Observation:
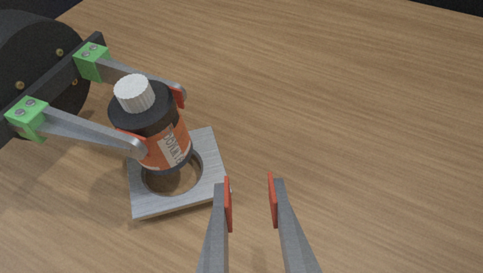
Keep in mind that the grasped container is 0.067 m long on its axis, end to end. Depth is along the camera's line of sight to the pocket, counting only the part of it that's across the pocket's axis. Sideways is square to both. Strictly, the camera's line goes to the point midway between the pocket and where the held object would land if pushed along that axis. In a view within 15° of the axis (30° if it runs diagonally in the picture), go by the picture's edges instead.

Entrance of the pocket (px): [172, 169]
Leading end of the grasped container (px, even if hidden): [167, 152]
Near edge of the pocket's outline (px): [180, 192]
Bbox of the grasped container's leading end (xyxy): [143, 133, 190, 174]
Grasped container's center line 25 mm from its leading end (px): [155, 131]
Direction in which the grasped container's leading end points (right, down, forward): [0.11, 0.59, 0.80]
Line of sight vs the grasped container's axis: 38.3°
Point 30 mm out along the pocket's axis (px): [164, 144]
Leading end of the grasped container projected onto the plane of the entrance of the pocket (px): [170, 162]

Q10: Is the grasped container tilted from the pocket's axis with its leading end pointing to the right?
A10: Yes

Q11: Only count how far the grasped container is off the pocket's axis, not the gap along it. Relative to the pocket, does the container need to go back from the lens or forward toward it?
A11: Forward toward the lens, 6.1 mm.

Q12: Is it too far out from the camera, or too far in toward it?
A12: Too far out from the camera, 6.1 mm.
